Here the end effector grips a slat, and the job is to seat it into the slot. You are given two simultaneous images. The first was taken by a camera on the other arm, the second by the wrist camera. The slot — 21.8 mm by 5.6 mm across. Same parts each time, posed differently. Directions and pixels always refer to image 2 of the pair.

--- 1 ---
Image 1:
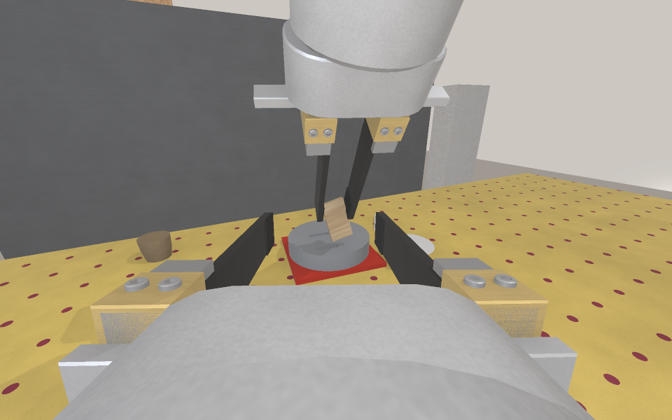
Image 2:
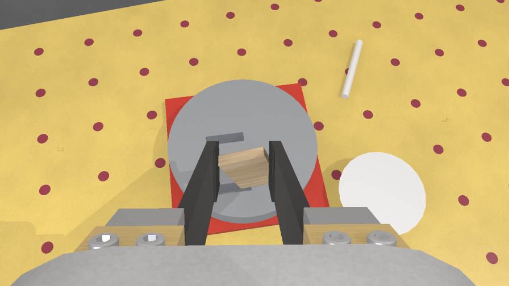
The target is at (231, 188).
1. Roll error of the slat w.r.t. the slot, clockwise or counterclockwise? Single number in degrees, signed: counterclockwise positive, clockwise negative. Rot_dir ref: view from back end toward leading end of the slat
-1
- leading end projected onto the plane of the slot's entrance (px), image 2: (259, 186)
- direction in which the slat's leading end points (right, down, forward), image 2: [0.23, 0.37, 0.90]

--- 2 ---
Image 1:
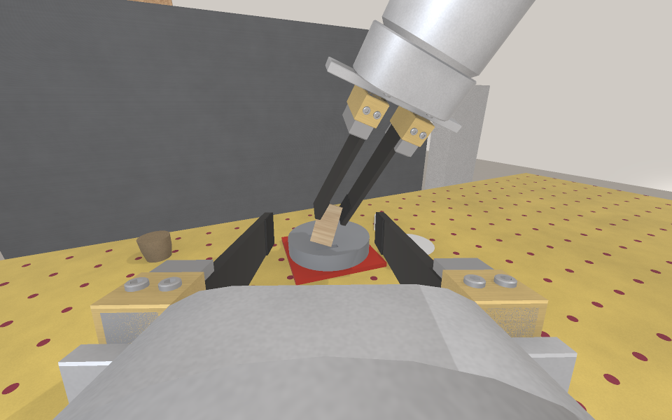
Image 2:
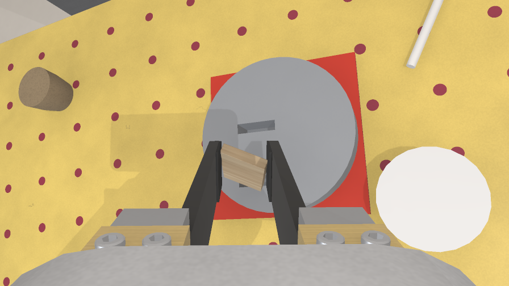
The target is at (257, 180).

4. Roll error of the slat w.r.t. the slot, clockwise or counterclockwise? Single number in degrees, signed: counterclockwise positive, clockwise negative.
-22
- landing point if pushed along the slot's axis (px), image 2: (247, 181)
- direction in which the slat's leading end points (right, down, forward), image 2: [-0.03, 0.36, 0.93]

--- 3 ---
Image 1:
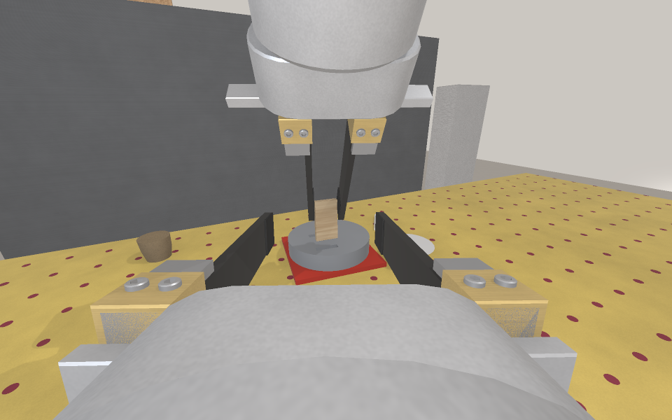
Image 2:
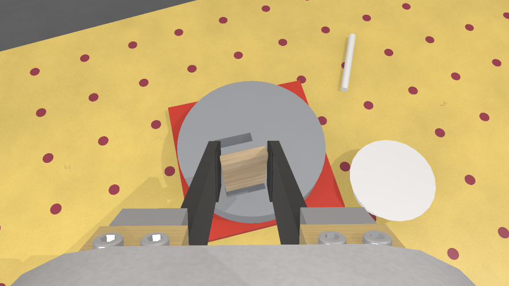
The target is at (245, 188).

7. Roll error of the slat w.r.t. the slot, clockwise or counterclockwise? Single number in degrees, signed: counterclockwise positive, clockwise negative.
0
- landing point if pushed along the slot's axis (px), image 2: (245, 188)
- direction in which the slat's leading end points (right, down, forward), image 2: [-0.01, 0.41, 0.91]
